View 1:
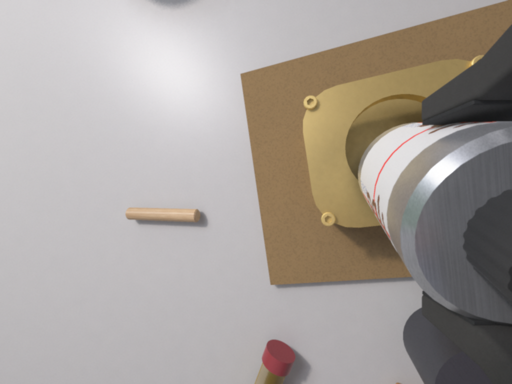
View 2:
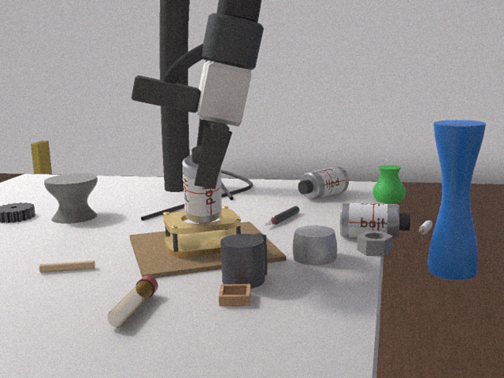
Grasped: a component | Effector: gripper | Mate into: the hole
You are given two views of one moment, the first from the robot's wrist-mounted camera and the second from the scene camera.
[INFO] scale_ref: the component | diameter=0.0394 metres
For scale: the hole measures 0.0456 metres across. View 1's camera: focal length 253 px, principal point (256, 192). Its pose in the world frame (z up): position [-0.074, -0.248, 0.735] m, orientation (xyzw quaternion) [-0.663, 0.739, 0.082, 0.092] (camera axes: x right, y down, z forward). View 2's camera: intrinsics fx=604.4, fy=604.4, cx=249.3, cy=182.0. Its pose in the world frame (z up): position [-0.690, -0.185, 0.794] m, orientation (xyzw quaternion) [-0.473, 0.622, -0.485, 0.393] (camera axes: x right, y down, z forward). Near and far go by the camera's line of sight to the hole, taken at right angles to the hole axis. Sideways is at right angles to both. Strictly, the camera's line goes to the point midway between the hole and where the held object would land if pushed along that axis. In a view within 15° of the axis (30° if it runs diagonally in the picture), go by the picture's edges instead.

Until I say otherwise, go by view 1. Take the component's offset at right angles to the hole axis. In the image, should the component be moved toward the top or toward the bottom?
Top

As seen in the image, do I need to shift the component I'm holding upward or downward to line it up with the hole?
upward

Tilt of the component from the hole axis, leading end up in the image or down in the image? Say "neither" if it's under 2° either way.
up

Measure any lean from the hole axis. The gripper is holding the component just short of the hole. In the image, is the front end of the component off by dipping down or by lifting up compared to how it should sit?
up

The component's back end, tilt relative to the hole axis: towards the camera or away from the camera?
towards

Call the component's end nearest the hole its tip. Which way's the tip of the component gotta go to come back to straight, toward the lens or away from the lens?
Toward
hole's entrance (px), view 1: (400, 146)
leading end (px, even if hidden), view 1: (408, 171)
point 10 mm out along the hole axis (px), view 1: (407, 141)
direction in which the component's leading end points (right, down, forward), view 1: [0.24, -0.26, 0.94]
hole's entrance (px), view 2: (201, 217)
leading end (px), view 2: (203, 214)
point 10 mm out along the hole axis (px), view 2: (201, 208)
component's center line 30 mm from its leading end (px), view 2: (202, 190)
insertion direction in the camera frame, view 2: [0.03, 0.97, 0.22]
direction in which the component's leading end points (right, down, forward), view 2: [-0.01, 0.89, 0.46]
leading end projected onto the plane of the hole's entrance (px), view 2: (203, 220)
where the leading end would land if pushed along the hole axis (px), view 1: (403, 172)

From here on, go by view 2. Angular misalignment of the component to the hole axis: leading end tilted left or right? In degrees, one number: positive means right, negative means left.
-1

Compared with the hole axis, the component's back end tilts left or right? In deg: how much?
right, 1°
